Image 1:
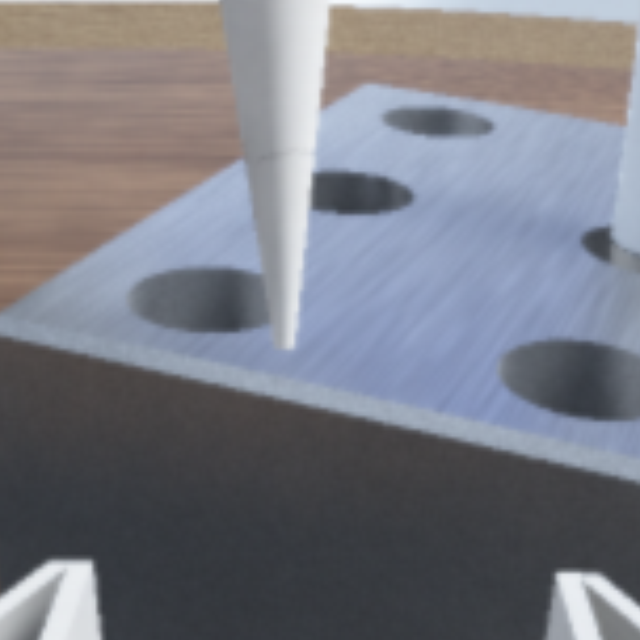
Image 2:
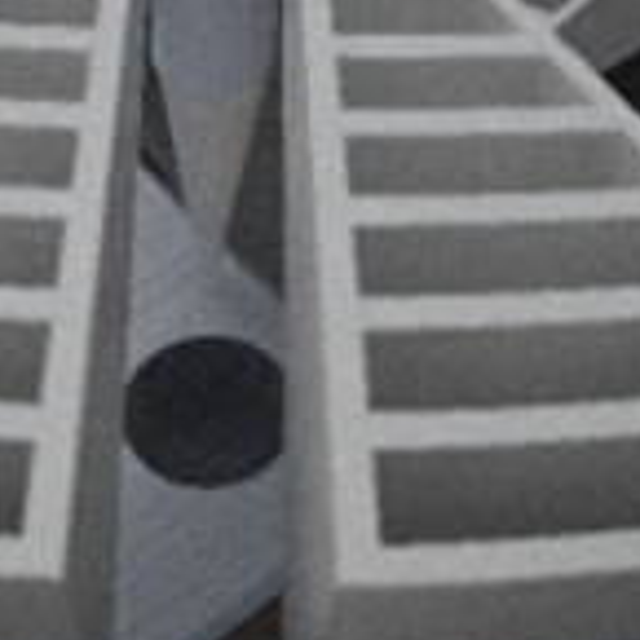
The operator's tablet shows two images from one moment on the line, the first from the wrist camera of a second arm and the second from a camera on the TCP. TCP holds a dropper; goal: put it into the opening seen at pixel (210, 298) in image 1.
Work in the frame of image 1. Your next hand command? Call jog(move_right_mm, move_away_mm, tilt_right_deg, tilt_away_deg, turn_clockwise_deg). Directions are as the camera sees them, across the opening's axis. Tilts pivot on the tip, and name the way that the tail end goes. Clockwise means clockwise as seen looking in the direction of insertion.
jog(-7.0, 14.0, 4, 2, 0)

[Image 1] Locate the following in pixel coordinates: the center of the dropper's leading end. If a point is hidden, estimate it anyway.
(284, 345)

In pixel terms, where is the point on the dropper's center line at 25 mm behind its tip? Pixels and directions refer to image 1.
(276, 71)

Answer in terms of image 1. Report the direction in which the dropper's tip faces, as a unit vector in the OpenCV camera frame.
[0.02, 0.85, 0.52]

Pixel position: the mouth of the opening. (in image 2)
(208, 409)

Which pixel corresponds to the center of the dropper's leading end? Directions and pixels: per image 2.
(208, 264)

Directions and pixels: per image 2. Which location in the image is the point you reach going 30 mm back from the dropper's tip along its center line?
(213, 77)

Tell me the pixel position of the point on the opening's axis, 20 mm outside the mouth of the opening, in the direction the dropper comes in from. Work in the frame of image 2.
(194, 309)

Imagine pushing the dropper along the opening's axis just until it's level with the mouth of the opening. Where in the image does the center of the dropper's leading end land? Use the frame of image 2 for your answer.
(209, 272)

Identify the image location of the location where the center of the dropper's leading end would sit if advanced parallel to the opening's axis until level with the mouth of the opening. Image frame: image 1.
(283, 361)

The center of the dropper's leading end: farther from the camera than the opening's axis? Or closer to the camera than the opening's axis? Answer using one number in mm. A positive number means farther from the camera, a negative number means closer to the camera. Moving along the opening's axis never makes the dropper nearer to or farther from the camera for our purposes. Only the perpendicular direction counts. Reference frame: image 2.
16

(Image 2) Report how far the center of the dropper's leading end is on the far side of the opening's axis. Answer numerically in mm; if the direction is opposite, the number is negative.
16

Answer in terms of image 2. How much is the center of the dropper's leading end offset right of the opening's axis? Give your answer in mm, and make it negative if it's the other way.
2
